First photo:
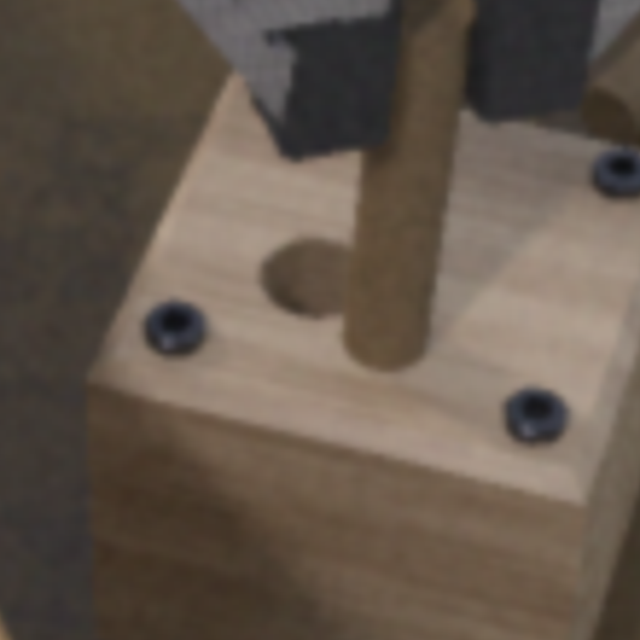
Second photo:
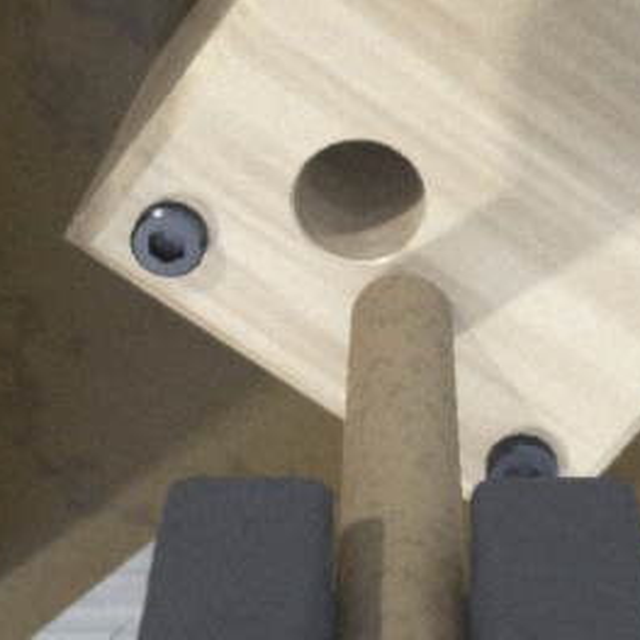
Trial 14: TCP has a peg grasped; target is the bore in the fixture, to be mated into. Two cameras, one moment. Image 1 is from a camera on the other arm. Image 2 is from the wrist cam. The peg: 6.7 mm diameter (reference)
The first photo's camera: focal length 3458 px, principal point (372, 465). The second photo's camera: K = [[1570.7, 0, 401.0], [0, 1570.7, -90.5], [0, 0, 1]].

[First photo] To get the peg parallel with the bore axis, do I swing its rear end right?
No
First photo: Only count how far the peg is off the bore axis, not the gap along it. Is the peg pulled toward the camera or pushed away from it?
pulled
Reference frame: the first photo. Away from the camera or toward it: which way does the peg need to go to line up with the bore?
away
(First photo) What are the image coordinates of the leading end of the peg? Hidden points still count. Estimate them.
(384, 339)
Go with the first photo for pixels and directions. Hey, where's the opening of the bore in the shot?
(316, 276)
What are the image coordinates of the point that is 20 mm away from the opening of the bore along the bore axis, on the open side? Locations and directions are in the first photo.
(322, 90)
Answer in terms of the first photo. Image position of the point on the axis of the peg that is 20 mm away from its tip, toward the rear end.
(408, 156)
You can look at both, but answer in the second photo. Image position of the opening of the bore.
(359, 202)
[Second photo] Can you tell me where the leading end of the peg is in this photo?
(401, 318)
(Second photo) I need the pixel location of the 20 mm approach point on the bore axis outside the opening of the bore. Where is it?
(334, 375)
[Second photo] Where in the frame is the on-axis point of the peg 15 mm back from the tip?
(401, 462)
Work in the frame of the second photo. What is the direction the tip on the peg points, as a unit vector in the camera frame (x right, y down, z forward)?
[0.00, -0.30, 0.95]
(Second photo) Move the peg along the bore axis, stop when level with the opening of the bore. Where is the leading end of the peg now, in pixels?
(401, 316)
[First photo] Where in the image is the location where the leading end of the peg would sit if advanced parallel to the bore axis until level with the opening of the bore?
(384, 342)
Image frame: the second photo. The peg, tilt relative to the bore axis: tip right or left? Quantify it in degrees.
2.5 deg left
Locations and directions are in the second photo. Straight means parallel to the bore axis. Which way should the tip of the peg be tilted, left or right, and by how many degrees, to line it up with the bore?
Right, 2.5 degrees
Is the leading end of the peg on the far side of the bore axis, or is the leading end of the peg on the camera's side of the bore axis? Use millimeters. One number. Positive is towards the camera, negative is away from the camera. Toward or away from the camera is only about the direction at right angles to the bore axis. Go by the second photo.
-8.0
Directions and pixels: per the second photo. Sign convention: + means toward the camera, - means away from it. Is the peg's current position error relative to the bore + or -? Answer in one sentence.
The error is -.
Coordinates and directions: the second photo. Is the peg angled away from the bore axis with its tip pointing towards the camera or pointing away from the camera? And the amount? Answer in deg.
1.0 deg towards
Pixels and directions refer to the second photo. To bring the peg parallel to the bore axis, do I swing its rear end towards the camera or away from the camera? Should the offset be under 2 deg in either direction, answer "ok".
ok
